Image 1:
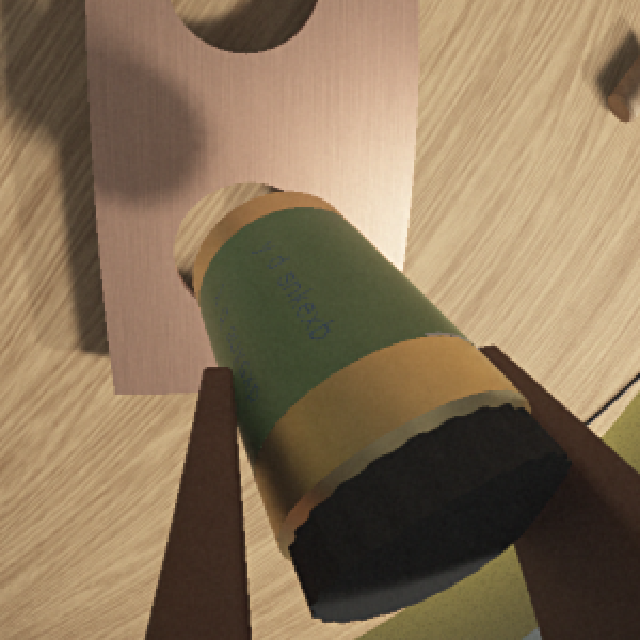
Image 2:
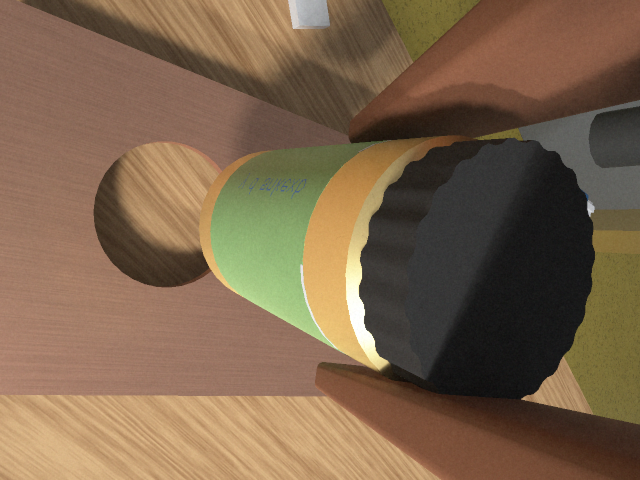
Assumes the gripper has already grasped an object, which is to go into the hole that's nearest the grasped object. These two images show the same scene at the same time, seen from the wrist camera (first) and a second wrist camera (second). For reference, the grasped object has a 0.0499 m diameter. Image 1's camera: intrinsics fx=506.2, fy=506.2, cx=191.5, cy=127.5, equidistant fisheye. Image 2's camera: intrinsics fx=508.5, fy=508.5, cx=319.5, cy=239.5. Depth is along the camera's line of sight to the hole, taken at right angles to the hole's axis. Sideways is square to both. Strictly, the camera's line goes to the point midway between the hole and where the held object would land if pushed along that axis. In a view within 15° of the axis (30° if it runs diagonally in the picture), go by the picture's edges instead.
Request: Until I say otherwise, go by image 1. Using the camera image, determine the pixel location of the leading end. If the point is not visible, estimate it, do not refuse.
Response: (274, 265)
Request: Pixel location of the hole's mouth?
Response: (246, 251)
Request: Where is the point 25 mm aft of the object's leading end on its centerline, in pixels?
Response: (303, 313)
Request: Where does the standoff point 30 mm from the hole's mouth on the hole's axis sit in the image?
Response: (260, 286)
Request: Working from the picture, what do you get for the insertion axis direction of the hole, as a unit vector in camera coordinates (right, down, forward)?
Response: [-0.06, -0.18, 0.98]
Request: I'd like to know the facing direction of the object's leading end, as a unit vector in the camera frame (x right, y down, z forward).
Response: [-0.16, -0.26, 0.95]
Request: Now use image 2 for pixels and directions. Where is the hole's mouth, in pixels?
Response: (171, 214)
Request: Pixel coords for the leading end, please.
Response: (269, 226)
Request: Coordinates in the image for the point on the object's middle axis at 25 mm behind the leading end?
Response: (305, 233)
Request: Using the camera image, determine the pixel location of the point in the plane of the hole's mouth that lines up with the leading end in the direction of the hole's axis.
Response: (209, 224)
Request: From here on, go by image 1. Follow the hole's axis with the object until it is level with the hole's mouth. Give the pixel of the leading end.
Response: (247, 212)
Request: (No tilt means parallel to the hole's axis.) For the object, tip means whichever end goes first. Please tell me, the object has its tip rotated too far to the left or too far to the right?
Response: Too far to the left.
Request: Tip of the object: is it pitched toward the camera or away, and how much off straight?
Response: Toward, 7°
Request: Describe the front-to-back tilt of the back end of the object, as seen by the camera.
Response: Leaning away from the camera
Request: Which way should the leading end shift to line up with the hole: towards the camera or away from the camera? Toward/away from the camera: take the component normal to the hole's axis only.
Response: Away
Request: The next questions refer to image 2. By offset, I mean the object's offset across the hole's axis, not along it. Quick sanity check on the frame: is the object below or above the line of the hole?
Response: Below
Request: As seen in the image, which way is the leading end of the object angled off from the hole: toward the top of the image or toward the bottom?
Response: top
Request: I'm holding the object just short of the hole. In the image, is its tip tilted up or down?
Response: Up
